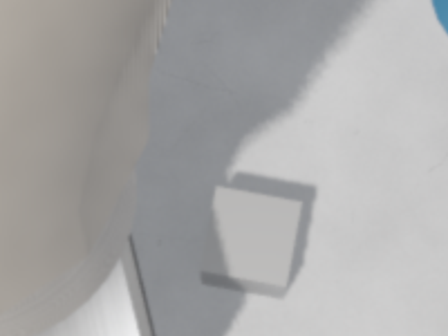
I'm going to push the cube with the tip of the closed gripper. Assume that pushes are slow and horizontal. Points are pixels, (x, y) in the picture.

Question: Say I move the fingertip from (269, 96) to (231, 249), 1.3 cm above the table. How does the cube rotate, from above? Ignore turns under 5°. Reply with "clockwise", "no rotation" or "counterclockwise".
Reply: counterclockwise
